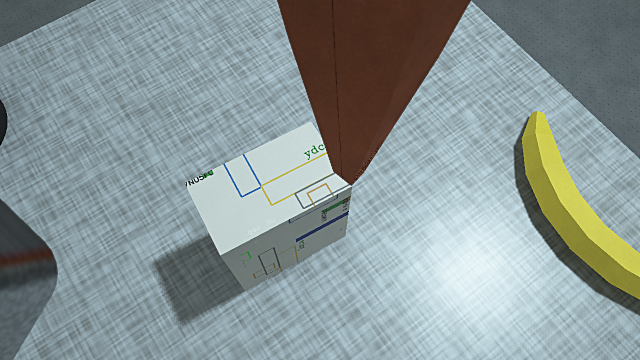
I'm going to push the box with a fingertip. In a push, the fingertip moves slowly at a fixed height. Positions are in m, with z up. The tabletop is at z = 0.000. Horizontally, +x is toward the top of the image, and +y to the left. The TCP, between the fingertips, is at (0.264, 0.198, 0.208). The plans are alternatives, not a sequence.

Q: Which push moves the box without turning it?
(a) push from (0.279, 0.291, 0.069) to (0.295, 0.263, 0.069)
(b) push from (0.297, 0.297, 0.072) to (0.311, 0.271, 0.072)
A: (a)

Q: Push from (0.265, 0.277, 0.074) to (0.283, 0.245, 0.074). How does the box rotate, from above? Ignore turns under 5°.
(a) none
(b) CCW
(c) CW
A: b

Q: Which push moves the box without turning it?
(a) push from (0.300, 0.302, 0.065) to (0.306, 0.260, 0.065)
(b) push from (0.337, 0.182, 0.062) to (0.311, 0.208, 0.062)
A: (a)

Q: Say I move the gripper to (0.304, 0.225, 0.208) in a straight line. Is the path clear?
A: Yes
